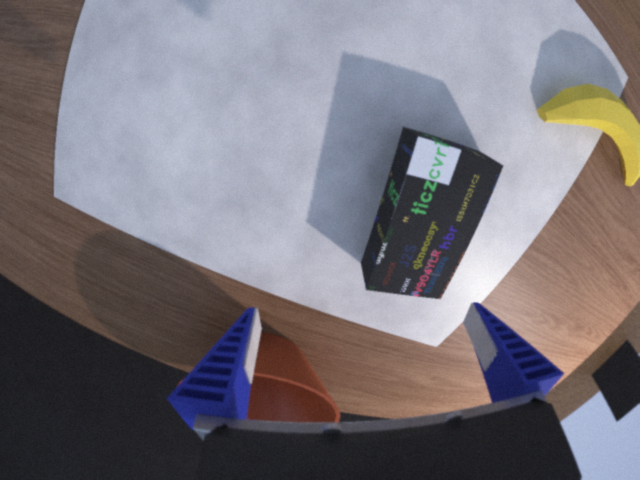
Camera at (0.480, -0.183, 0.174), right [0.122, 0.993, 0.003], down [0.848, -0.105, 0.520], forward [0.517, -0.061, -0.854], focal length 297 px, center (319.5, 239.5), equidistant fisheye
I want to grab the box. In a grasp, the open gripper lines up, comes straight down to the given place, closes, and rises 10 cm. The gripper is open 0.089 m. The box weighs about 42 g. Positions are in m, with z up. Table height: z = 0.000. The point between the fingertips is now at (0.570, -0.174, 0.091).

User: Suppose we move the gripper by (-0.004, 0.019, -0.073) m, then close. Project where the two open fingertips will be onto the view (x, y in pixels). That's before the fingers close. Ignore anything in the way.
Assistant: (308, 221) and (449, 222)

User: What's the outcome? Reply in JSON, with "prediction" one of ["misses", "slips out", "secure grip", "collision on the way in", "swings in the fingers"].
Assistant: {"prediction": "collision on the way in"}
